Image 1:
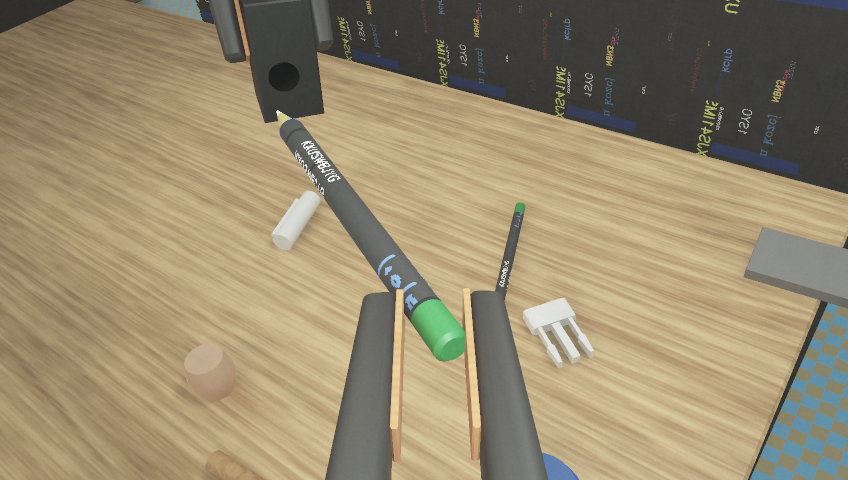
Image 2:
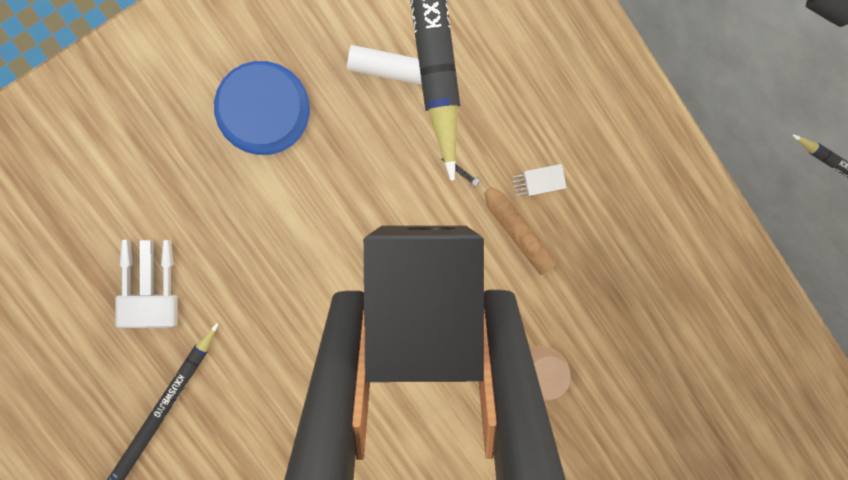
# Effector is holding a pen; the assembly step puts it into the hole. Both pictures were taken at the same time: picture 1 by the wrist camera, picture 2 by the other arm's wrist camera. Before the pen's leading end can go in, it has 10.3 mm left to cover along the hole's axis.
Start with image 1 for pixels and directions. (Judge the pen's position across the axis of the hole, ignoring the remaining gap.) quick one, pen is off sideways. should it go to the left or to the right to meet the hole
to the right
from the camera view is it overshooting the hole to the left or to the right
to the left
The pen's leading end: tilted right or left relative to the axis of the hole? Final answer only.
Left
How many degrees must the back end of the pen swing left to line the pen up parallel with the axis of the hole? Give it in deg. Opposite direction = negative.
+8
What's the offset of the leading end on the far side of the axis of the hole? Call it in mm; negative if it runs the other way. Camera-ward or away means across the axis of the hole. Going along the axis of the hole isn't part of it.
+5.9
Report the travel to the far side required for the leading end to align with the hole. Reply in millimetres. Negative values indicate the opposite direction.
-5.9
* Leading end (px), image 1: [277, 111]
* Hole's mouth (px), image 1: [284, 77]
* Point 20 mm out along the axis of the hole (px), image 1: [294, 102]
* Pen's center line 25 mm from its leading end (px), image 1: [301, 143]
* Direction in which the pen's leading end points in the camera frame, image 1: [-0.45, -0.52, 0.73]
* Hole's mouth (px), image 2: [431, 228]
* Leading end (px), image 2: [452, 179]
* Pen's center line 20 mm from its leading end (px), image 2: [440, 87]
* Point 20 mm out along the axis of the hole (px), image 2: [430, 132]
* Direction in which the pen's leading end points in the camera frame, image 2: [0.14, 0.99, 0.10]
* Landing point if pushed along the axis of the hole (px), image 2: [452, 226]
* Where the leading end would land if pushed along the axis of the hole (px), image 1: [272, 98]
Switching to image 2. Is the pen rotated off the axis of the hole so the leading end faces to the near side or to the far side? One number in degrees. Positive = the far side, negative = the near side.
+2
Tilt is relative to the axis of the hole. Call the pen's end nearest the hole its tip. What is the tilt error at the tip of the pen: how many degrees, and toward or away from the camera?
2° away from the camera
